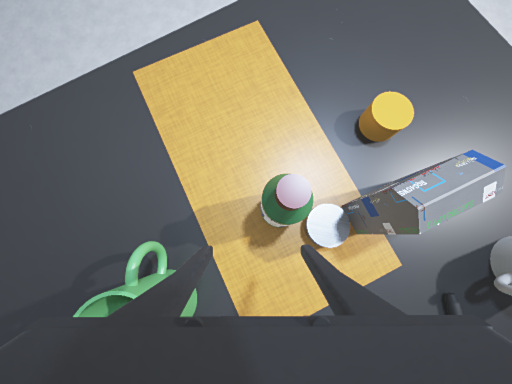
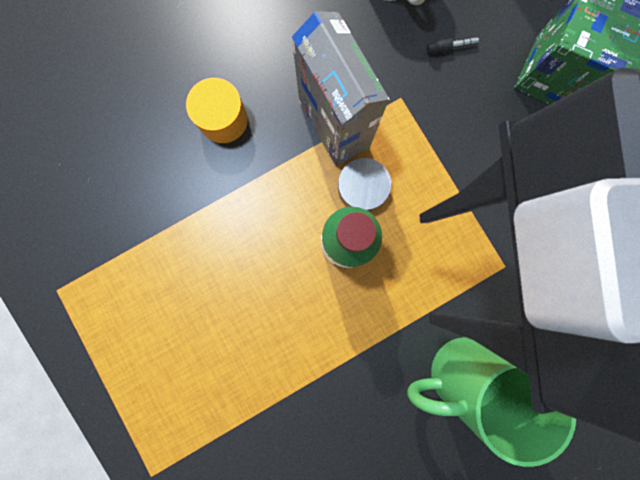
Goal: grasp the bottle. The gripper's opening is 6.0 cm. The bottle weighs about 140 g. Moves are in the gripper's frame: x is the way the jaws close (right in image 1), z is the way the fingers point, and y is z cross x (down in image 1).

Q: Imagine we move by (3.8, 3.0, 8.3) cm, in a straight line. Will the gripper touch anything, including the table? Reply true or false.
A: false
